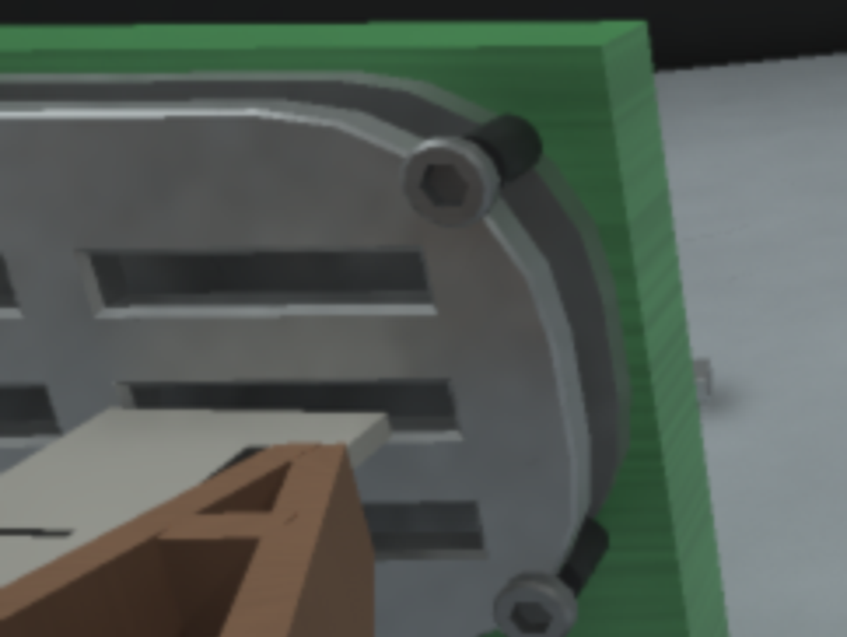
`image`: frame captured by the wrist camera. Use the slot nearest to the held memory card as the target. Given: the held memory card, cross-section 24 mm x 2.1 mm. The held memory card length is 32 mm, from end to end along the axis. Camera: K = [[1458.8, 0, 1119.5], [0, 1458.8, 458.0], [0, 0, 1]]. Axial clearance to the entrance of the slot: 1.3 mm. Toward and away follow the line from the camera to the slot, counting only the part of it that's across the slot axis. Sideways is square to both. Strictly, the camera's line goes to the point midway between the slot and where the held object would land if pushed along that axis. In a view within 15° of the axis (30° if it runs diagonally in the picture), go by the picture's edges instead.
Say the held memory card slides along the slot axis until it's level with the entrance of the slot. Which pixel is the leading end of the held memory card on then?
(259, 415)
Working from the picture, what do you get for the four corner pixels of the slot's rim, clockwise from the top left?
(124, 389), (444, 385), (455, 434), (139, 438)
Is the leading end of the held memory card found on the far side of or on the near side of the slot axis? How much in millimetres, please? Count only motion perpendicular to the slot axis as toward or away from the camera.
2.3 mm to the far side
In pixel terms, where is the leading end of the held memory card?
(251, 421)
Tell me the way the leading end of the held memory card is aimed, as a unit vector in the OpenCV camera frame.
[0.08, -0.45, 0.89]
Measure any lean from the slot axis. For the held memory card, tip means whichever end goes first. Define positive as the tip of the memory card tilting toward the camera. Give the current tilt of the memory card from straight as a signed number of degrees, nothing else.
6
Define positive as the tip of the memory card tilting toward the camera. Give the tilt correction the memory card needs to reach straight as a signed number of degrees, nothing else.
-6
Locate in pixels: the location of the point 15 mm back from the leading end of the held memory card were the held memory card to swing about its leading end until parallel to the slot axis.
(145, 501)
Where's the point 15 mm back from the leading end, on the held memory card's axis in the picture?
(129, 509)
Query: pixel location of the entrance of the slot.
(291, 412)
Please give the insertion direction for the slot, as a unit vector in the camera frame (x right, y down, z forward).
[-0.02, -0.42, 0.91]
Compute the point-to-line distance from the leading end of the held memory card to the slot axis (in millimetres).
2.7
